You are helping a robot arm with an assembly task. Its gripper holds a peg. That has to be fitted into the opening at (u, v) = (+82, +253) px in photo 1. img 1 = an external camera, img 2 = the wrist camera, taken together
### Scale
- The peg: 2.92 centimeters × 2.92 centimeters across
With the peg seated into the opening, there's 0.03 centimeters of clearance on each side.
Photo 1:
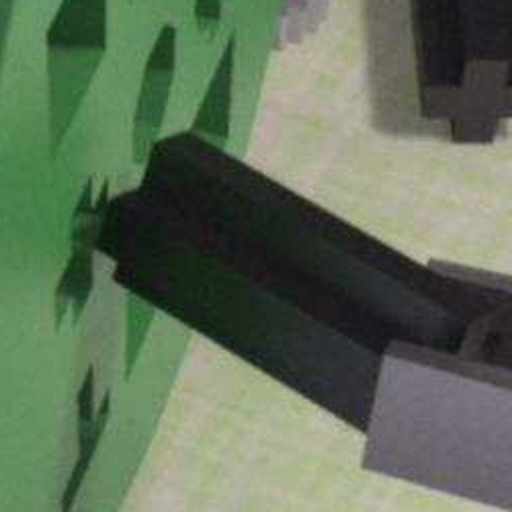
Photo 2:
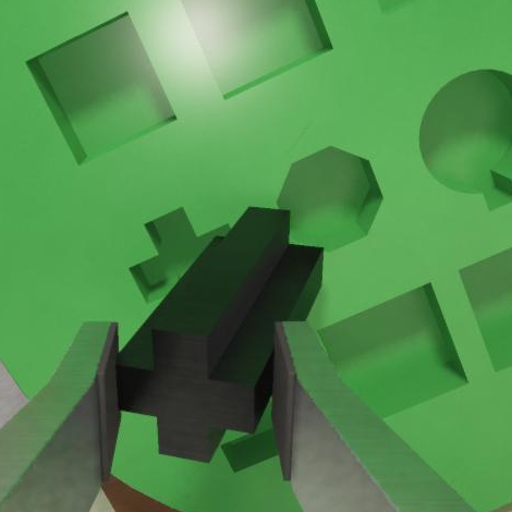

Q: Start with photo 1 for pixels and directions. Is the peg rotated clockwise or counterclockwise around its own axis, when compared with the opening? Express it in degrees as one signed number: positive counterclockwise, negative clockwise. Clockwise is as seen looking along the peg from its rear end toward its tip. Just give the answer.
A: -25
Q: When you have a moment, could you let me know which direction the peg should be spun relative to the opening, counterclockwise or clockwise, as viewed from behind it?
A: Counterclockwise
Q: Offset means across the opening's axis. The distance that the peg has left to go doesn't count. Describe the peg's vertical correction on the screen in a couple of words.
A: Move it down
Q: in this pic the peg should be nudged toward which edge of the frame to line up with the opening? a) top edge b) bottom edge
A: b
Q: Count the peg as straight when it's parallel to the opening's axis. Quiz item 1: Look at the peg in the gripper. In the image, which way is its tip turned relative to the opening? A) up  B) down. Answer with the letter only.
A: A
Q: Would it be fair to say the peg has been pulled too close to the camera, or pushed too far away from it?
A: pushed
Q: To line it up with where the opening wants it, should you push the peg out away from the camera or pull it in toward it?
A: Pull in
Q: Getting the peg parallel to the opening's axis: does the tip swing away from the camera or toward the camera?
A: Toward
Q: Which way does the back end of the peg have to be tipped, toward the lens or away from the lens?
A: Away from the lens
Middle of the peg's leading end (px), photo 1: (148, 205)
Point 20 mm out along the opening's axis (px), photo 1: (190, 280)
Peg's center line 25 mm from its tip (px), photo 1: (256, 269)
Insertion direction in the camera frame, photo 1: [-0.95, -0.25, 0.16]
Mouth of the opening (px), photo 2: (187, 264)
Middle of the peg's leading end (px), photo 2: (268, 260)
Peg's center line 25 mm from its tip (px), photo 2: (242, 301)
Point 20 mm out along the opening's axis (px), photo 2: (186, 286)
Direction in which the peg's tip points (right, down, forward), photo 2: [0.30, -0.46, 0.84]
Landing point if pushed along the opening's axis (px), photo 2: (266, 254)
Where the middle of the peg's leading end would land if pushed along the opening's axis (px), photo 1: (119, 198)
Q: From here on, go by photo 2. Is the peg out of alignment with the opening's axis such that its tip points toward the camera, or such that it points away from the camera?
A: Toward
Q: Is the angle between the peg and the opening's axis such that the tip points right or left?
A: Right
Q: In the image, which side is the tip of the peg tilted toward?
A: Right
